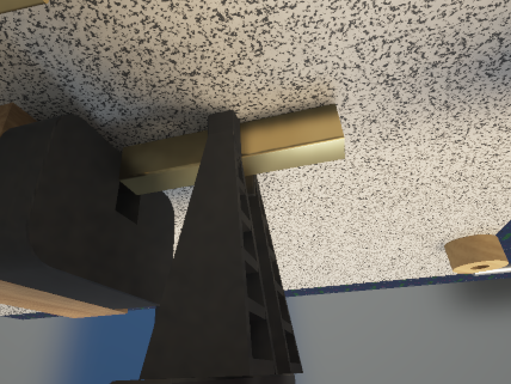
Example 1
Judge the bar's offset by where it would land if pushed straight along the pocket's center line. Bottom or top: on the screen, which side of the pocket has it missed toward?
top
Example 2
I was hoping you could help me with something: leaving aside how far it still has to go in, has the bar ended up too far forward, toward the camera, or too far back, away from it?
back
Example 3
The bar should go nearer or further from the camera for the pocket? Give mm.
Nearer, 3.9 mm.
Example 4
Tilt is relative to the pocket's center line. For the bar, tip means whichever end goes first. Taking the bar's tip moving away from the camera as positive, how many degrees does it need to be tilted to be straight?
2°
